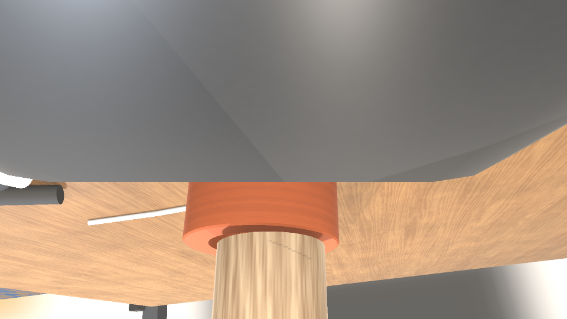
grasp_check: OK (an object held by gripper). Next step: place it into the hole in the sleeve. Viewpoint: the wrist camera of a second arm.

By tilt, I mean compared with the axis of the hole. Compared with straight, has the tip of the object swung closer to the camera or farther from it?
farther
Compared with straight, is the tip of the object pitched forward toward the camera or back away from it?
The tip is pitched back away from the camera.
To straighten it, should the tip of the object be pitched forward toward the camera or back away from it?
The tip should be pitched forward toward the camera.
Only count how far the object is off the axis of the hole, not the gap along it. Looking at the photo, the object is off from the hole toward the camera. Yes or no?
Yes
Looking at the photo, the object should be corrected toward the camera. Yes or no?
No
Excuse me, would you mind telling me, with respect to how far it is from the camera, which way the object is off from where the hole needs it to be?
Too near the camera
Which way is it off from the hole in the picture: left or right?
Right
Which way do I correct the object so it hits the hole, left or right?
left
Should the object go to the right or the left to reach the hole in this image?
The left
